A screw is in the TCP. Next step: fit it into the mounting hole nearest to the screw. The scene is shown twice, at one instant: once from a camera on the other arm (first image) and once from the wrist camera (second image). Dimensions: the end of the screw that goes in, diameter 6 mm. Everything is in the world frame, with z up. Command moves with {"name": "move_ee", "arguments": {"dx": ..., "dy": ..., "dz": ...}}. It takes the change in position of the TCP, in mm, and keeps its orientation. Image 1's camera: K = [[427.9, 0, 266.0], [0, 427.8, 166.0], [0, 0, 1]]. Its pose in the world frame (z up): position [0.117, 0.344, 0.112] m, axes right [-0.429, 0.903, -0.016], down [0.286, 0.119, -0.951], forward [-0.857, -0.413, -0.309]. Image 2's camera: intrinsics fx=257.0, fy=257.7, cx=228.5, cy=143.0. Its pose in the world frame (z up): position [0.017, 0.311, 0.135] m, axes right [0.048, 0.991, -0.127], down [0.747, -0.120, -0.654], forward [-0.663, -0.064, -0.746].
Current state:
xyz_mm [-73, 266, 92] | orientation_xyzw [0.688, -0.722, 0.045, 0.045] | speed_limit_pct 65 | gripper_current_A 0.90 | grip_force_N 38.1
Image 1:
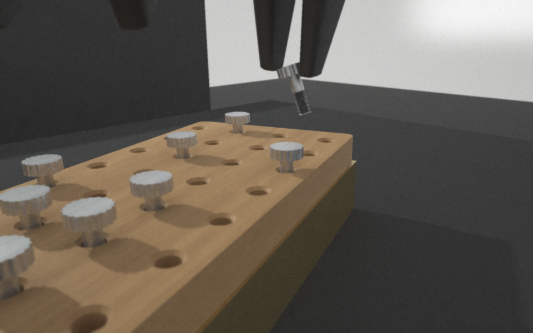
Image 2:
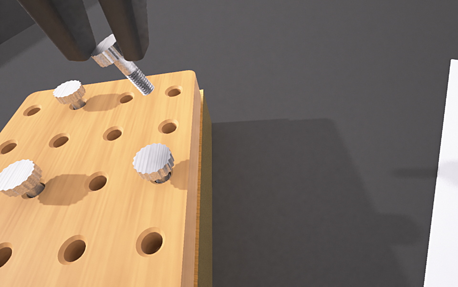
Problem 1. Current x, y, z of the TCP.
[-73, 266, 92]

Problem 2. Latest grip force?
38.1 N

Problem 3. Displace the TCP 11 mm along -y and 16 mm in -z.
{"name": "move_ee", "arguments": {"dx": 0, "dy": -11, "dz": -16}}
